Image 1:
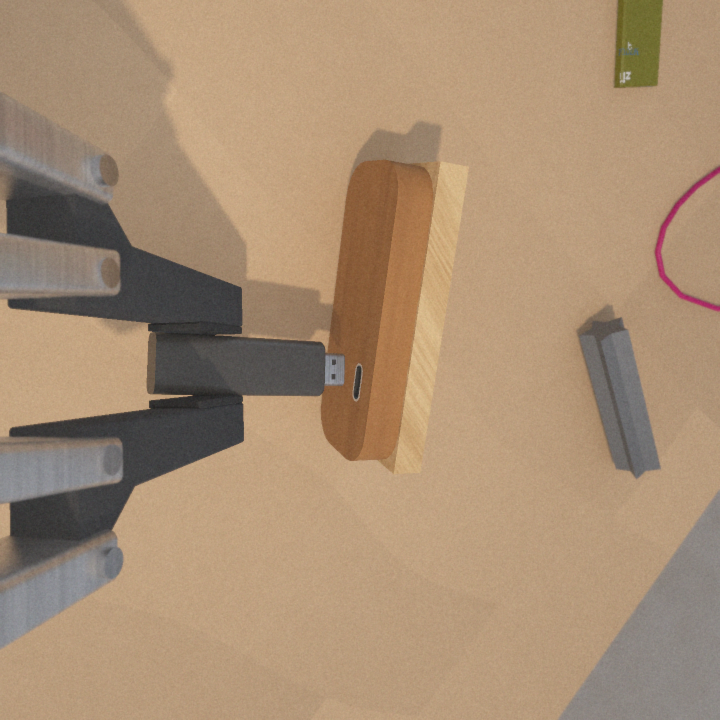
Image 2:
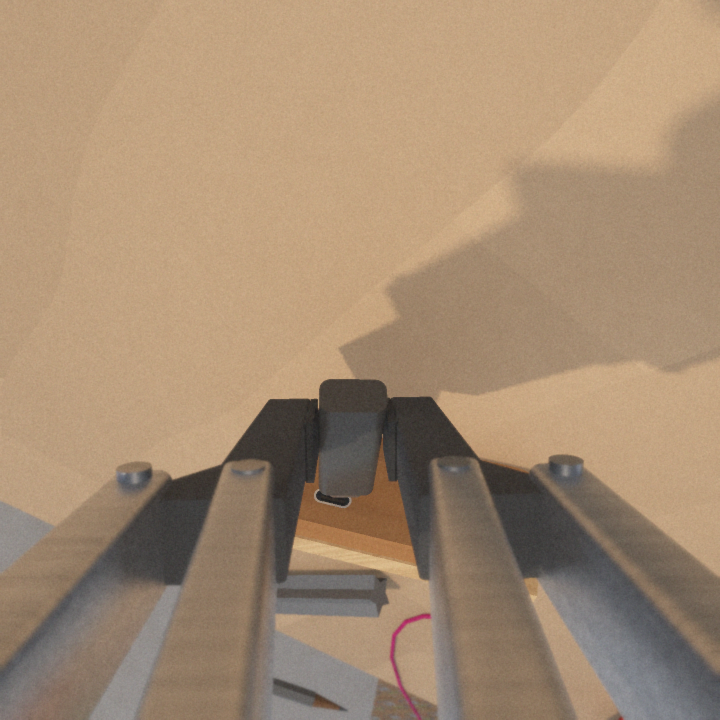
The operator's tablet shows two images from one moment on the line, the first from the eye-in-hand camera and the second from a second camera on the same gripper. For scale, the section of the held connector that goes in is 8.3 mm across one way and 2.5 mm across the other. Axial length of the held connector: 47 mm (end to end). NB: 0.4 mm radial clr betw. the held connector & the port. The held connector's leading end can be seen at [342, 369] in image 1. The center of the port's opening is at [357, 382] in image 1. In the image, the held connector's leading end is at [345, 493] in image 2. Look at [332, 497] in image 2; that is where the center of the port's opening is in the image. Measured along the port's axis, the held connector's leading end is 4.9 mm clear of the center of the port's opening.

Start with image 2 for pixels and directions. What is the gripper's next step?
Swing the held connector's rear end 5 degrees further from the camera, pivoting on its leading end. Roll it 15 degrees clockwise, as seen from its rear end. Shift the held connector 3.2 mm to the left and 1.2 mm further from the camera. Then guide it straight in.
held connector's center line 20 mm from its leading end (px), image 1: [269, 367]
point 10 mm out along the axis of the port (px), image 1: [322, 381]
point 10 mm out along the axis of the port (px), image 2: [332, 478]
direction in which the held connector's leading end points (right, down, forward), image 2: [-0.05, 0.58, 0.81]
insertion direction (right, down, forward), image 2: [-0.04, 0.65, 0.76]
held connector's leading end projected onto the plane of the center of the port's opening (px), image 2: [344, 502]
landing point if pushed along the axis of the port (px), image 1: [360, 370]
